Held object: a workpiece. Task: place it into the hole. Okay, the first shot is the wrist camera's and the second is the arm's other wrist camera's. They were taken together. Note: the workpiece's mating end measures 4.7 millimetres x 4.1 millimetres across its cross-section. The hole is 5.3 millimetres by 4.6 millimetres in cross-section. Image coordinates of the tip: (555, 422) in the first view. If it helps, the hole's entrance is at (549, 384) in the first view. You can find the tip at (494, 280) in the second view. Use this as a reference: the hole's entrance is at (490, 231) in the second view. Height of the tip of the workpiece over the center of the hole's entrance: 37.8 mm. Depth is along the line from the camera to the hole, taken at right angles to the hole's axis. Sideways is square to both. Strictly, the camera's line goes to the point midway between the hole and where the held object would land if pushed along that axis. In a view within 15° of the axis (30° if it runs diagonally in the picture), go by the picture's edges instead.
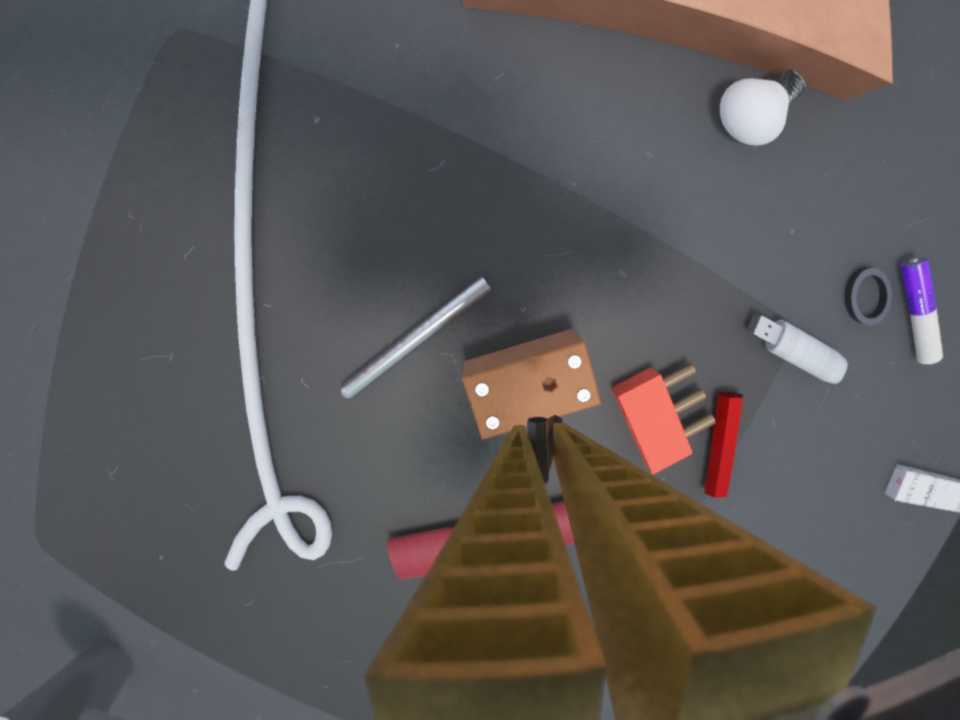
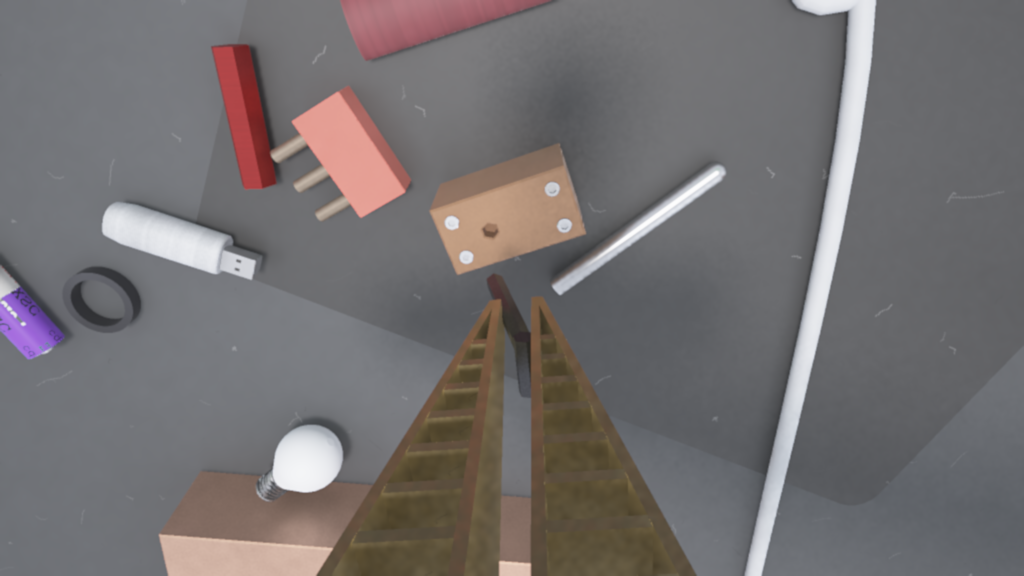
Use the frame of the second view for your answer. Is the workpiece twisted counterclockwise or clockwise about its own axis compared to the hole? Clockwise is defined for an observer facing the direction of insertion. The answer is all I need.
clockwise

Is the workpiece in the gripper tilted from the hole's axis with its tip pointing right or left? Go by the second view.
left

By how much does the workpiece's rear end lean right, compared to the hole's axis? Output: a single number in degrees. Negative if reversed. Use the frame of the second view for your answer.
13
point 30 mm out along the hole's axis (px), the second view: (484, 271)
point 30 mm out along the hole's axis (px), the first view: (562, 410)
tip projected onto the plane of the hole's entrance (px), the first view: (541, 387)

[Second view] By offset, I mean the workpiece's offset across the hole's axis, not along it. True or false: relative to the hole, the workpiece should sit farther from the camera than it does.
True
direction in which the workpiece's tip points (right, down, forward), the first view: [0.24, -0.21, 0.95]
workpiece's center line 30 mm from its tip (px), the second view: (520, 337)
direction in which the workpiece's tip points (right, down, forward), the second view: [-0.21, -0.42, 0.88]
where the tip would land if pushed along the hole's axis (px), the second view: (499, 228)

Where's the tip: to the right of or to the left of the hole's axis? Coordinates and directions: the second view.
right
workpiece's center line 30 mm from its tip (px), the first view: (541, 464)

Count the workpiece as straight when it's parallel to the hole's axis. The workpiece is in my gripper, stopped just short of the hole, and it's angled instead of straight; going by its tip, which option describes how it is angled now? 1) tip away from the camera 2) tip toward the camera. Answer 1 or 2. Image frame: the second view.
1

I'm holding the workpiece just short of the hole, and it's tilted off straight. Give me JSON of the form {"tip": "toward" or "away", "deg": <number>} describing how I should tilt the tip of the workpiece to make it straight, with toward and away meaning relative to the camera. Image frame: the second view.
{"tip": "toward", "deg": 3}
